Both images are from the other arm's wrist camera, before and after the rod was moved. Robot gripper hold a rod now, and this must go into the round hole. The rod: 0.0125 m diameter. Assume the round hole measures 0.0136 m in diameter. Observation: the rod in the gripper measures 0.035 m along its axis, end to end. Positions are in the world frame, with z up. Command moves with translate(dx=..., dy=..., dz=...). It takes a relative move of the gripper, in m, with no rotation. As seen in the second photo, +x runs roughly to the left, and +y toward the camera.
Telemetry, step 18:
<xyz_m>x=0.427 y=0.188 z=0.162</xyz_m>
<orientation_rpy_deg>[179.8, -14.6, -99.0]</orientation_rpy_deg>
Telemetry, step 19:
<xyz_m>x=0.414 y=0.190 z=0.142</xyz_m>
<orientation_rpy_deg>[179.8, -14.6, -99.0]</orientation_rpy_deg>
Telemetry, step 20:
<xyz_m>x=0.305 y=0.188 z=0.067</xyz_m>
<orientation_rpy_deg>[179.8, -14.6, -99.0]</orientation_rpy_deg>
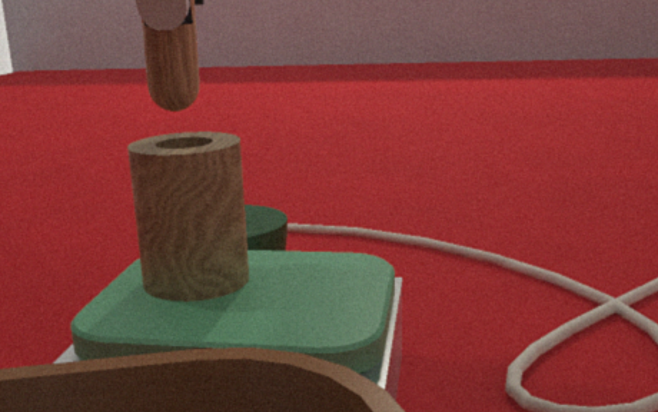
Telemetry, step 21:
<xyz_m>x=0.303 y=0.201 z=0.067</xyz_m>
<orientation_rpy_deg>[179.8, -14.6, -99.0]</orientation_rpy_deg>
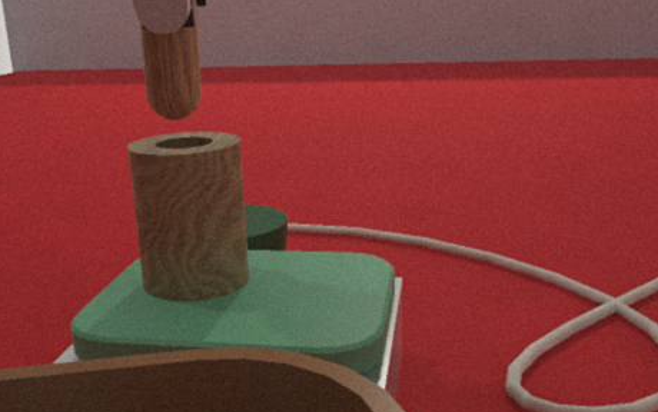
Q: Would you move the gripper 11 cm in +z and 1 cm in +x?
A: translate(dx=0.010, dy=0.000, dz=0.110)
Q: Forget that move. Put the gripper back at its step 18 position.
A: translate(dx=0.124, dy=-0.013, dz=0.095)
